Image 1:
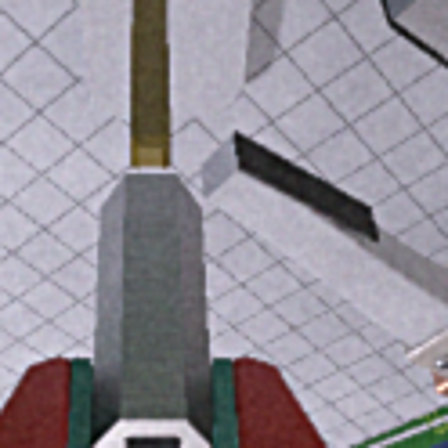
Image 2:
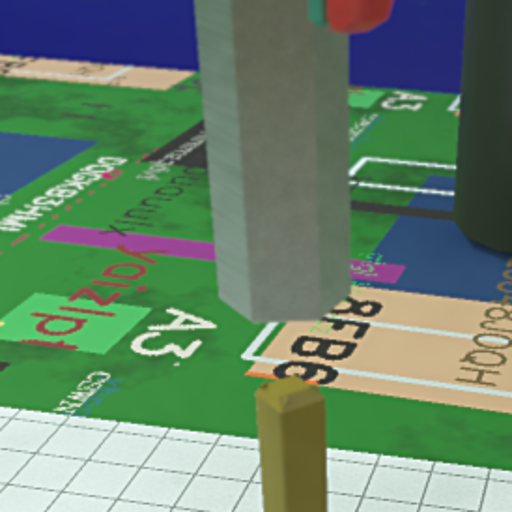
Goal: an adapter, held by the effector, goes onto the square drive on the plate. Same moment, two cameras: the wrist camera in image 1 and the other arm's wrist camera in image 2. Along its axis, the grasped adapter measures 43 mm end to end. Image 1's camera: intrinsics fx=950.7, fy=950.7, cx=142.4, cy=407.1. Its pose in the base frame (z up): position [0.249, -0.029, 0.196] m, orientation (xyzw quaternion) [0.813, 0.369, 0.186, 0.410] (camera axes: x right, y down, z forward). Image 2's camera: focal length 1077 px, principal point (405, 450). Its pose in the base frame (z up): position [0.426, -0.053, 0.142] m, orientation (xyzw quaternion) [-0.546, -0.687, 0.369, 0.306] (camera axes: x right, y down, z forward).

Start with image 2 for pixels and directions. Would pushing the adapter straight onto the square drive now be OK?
Yes. It's lined up and straight, so guide it straight on.
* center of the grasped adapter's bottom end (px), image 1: (150, 207)
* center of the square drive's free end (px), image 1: (150, 157)
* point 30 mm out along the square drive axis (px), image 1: (151, 303)
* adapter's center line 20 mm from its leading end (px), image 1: (151, 309)
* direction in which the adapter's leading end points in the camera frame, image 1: [0.00, -0.80, 0.60]
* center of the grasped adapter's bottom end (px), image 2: (285, 298)
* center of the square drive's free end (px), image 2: (289, 385)
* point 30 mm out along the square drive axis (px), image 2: (277, 132)
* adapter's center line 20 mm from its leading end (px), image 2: (277, 120)
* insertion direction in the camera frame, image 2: [-0.02, 0.84, 0.54]
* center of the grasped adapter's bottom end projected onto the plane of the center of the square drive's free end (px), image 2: (289, 385)
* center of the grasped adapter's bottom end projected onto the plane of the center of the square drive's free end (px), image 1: (150, 157)
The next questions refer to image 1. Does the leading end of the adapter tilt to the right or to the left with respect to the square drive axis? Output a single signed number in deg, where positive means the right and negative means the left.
0
